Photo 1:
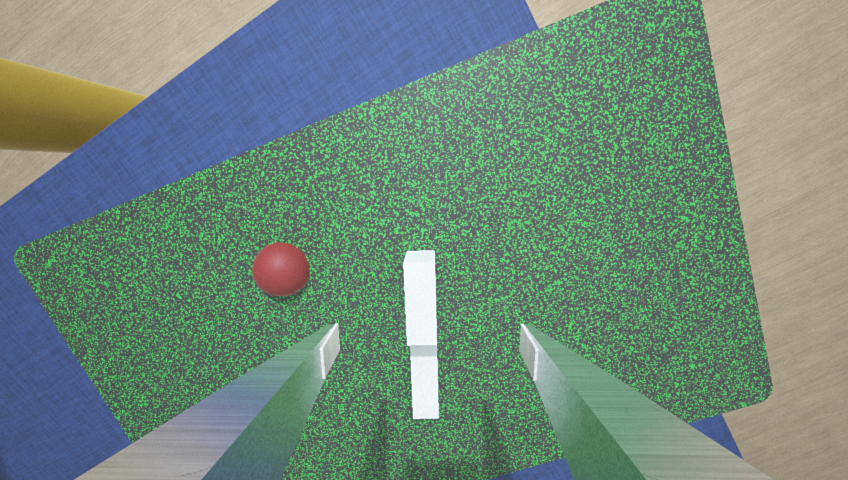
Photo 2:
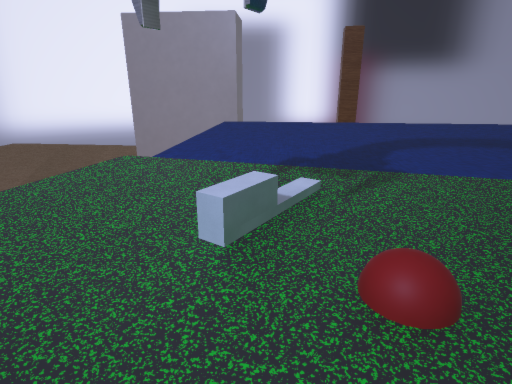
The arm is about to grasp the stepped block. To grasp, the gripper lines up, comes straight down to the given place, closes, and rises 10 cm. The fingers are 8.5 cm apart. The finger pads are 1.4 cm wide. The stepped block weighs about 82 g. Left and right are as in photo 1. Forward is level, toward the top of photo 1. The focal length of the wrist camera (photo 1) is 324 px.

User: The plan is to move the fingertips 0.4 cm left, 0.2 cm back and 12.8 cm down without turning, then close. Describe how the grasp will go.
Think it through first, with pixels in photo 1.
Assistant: Open fingertips: (376, 263) and (475, 263)
Their height above the table: 1.9 cm
Way in: clear.
The fingers overlap it by 1.8 cm from their tips.
Width at the pads: 2.5 cm
Once gripped, the pads press on it head-on.
Weight: about 82 g
Center of mass: (422, 316), 5.2 cm horizontally from the middle of where it's gripped
The pads can hold that.
Answer: It's held firmly, and lifts cleanly.

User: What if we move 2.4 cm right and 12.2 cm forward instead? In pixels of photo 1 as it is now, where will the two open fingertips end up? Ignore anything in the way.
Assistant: (383, 53) and (602, 49)

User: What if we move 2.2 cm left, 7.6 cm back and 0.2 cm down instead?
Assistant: (307, 464) and (468, 467)

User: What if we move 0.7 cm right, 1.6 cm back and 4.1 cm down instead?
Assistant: (371, 326) and (512, 326)

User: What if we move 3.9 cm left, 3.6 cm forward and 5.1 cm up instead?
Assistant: (154, 311) and (438, 312)

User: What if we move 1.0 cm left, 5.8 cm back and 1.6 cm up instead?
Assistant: (314, 466) and (498, 469)

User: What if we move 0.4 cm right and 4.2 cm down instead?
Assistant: (365, 301) and (507, 302)

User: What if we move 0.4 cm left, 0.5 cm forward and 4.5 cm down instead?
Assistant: (353, 291) and (494, 291)

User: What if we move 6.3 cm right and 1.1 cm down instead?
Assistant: (469, 327) and (642, 328)
